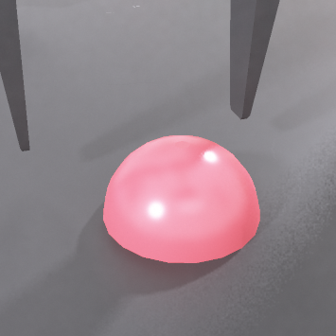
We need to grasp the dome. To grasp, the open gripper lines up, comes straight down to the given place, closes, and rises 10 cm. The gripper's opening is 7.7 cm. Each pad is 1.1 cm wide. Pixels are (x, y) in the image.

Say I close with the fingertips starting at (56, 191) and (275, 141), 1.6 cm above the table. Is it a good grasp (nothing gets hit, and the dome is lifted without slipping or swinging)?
No.
